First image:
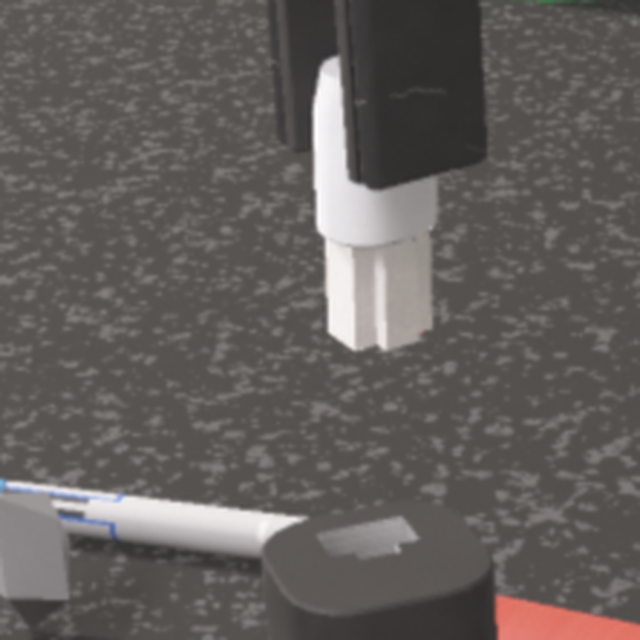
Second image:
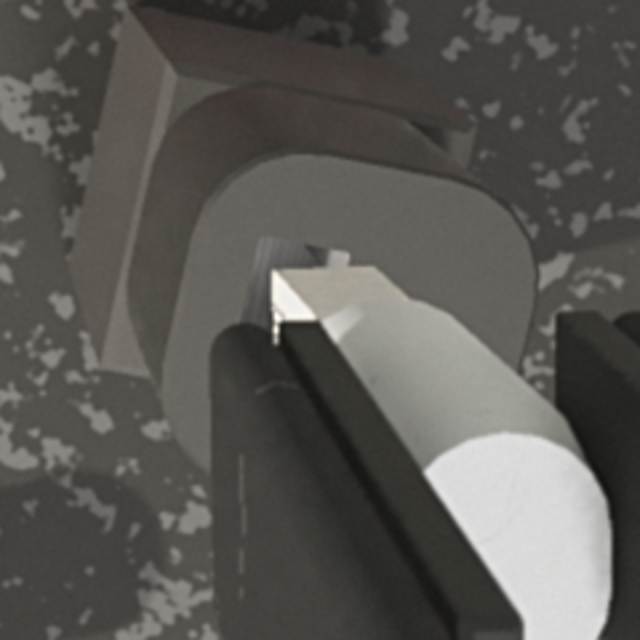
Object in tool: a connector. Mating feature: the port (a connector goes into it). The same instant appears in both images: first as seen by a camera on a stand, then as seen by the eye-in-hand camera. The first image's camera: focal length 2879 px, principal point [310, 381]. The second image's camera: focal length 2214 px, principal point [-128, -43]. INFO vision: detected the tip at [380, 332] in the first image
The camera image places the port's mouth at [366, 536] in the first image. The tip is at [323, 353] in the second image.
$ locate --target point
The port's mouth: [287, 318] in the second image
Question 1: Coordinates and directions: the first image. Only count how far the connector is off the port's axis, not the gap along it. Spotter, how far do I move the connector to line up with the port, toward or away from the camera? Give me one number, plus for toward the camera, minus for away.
+4.8 mm
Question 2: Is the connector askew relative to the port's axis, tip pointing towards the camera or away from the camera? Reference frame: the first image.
Away
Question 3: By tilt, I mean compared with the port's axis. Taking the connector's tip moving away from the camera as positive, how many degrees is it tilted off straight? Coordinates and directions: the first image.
2°
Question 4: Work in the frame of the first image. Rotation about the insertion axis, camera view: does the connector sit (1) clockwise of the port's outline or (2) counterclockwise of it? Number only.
2
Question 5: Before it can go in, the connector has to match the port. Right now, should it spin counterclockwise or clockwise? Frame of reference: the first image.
clockwise
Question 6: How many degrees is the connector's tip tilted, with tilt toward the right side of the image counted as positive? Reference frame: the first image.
-2°
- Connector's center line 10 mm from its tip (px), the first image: [378, 262]
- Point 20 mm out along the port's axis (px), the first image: [357, 400]
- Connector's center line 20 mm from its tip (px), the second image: [408, 452]
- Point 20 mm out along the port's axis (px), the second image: [338, 399]
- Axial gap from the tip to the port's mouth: 27.4 mm
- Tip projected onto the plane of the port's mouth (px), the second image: [256, 250]
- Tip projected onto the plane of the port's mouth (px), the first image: [393, 518]
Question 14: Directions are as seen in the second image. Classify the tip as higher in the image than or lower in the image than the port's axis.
Higher
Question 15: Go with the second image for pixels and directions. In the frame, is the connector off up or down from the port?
up
